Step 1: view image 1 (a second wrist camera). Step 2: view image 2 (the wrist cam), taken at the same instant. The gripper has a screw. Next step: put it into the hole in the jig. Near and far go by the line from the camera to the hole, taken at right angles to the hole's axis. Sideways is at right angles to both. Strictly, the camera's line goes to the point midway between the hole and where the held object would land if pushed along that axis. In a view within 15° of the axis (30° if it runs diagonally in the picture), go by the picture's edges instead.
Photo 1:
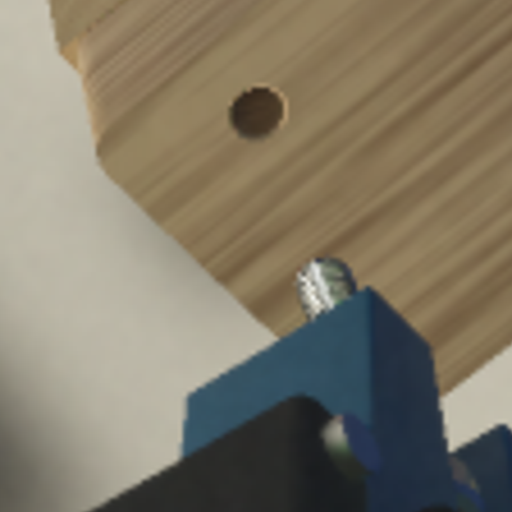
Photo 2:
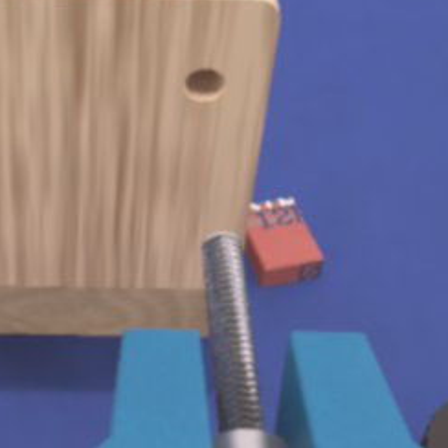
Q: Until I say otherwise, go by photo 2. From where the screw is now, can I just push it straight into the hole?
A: Yes. It's lined up and straight, so slide it straight in.
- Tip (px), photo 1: [323, 280]
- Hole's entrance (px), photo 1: [258, 113]
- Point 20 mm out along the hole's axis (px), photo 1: [291, 199]
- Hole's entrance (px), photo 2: [204, 85]
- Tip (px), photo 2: [221, 244]
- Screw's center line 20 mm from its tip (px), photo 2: [233, 357]
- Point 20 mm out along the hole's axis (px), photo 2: [213, 167]
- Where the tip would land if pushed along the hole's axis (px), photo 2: [204, 85]
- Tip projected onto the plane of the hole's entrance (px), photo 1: [258, 114]
